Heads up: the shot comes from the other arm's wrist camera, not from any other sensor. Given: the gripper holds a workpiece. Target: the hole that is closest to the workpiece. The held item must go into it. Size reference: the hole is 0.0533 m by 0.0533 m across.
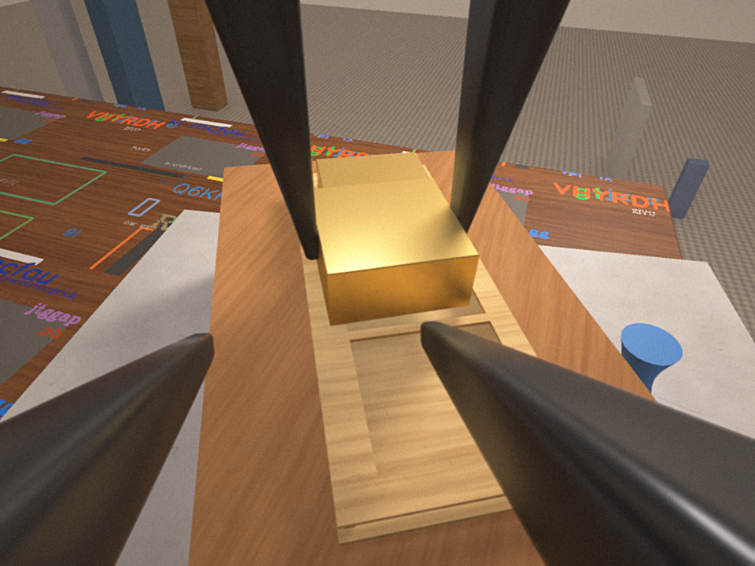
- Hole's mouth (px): [402, 277]
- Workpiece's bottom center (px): [384, 270]
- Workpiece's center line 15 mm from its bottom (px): [386, 240]
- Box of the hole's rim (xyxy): [330, 234, 486, 331]
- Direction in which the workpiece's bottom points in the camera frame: [-0.03, 0.74, 0.67]
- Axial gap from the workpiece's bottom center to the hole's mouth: 4.5 mm
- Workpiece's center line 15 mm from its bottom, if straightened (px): [385, 239]
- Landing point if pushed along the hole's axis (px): [384, 278]
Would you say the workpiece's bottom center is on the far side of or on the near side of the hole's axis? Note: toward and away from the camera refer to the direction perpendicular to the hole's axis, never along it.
Near side
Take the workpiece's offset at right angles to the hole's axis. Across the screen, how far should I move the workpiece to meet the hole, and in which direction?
7.2 mm to the right
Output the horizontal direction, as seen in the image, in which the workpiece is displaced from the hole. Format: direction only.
left
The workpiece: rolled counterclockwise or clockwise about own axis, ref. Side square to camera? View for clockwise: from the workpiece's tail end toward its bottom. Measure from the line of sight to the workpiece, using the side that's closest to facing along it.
Counterclockwise
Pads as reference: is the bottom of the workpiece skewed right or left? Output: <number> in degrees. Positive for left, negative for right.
0
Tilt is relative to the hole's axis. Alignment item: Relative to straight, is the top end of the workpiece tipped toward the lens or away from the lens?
The top end is tipped 2° toward the lens.
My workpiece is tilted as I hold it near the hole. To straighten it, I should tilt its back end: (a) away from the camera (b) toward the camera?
a
